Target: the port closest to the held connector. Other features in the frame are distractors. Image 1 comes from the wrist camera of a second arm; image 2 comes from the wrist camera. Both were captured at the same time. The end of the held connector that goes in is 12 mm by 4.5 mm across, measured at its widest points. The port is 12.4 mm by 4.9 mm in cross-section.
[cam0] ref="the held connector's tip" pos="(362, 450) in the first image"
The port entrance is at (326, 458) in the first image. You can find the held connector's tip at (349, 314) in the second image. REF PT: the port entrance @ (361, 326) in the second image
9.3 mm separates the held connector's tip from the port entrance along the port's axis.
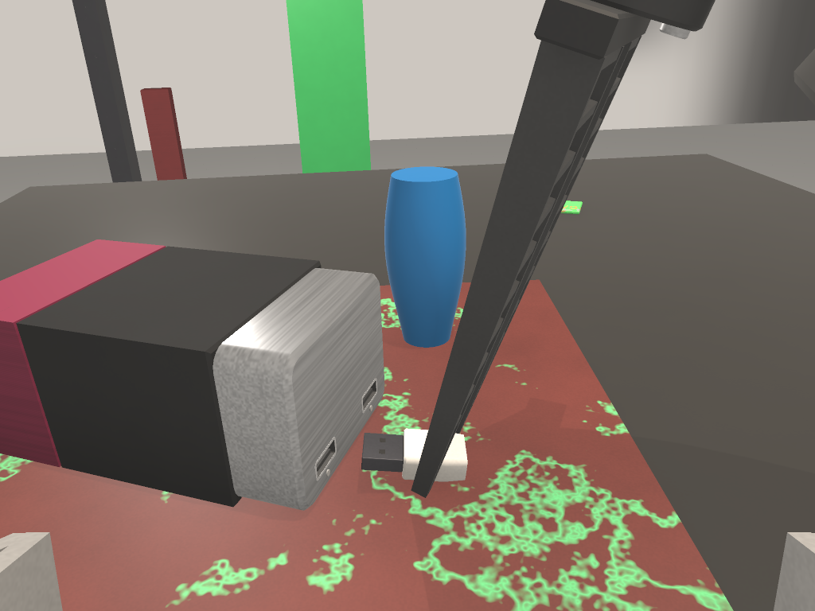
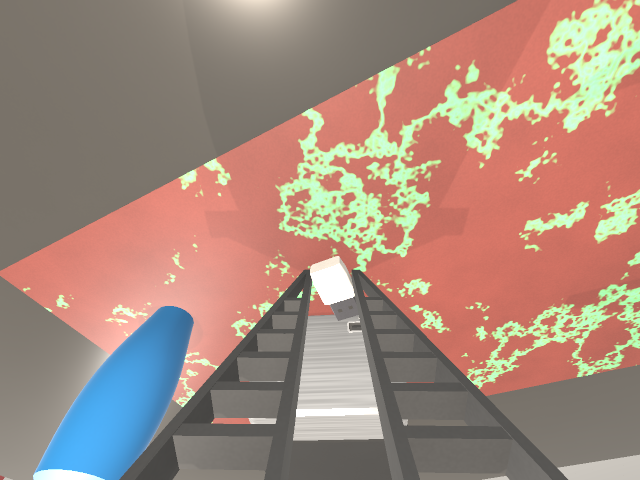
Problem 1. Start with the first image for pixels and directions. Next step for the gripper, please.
Tilt the held connector's rear end 7° toward the bottom of the picture and 18° toward the viewer, pivoting on its leading end. Shift the held connector 4.1 mm toward the bottom of the picture and 3.9 mm toward the viewer. Then guide it straight in.
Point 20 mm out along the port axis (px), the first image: (390, 471)
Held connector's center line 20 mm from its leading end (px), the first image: (430, 454)
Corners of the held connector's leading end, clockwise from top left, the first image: (364, 432), (363, 444), (361, 470), (361, 457)
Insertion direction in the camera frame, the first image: [-0.95, -0.11, 0.29]
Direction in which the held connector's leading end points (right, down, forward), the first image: [-1.00, -0.07, -0.04]
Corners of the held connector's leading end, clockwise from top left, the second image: (337, 315), (361, 307), (361, 314), (337, 321)
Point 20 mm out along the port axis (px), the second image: (361, 296)
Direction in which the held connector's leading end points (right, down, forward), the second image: [0.40, 0.83, 0.39]
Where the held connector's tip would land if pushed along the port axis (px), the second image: (350, 327)
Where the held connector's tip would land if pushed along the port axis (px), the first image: (333, 445)
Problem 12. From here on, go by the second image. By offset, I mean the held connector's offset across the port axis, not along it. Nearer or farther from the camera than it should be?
nearer
